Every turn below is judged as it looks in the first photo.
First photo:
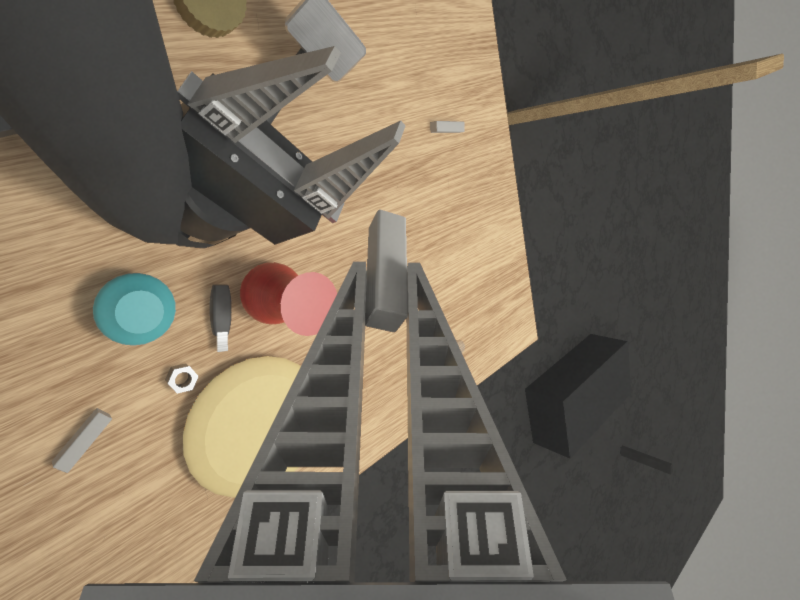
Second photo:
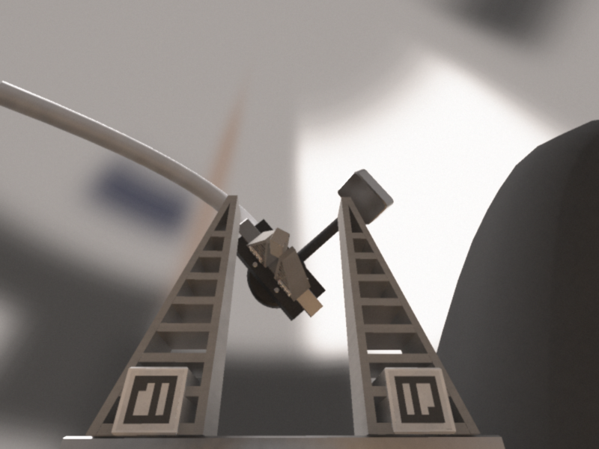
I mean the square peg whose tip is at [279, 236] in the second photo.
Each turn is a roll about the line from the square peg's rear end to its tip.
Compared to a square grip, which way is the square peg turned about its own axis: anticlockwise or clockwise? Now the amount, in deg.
21.0 deg clockwise
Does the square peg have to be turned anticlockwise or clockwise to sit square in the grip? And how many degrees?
21.0 deg anticlockwise
